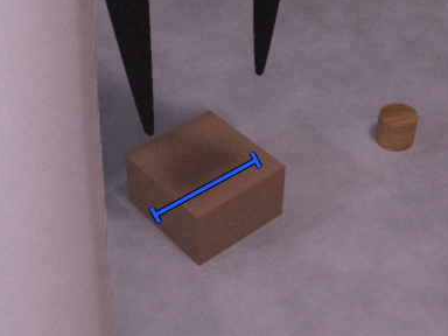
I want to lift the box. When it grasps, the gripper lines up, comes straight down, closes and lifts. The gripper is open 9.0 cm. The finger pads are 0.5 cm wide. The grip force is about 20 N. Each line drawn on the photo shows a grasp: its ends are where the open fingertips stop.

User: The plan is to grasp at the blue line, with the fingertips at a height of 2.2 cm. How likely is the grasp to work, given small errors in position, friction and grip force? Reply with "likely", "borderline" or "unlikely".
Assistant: likely
